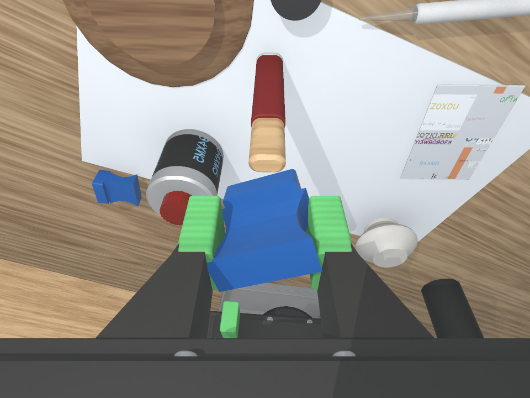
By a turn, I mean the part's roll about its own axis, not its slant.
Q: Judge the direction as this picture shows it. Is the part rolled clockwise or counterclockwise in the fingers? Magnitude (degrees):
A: counterclockwise, 18°
